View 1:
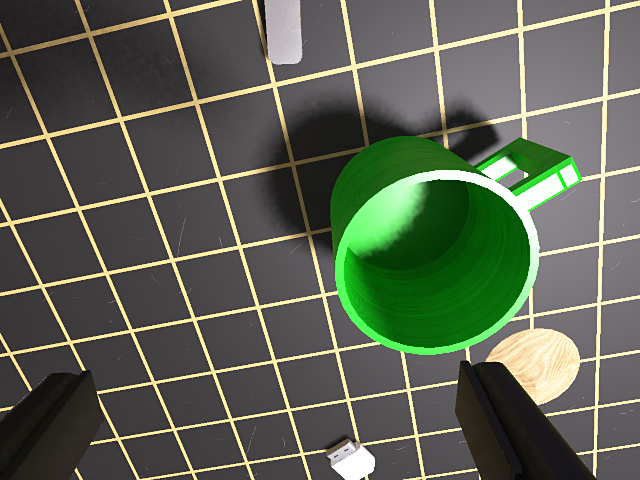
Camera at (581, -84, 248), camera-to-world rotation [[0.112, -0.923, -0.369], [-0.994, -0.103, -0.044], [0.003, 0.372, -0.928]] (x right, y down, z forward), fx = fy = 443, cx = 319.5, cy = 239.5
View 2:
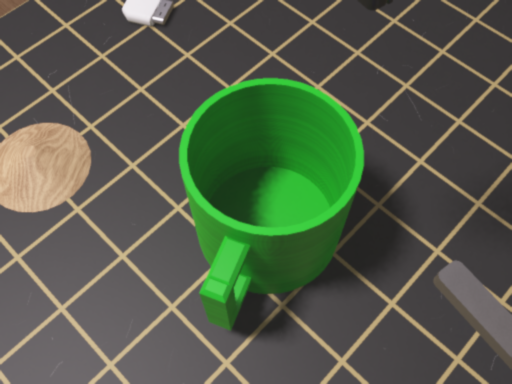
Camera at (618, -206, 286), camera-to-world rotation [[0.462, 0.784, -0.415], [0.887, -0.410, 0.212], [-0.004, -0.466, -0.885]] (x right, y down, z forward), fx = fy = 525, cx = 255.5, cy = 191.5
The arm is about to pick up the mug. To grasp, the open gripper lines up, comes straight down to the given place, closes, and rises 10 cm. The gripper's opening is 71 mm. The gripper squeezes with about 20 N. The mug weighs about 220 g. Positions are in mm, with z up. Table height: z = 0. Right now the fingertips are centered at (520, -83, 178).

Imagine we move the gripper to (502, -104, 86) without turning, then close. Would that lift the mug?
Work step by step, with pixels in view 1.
Open fingertips: (257, 277) and (432, 273)
Their height above the table: 86 mm
Way in: clear.
Between the pads: nothing. They close 3 mm short of it.
Answer: No.

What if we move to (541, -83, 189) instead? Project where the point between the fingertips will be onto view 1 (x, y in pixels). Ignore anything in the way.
(281, 333)

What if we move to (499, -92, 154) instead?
(313, 393)
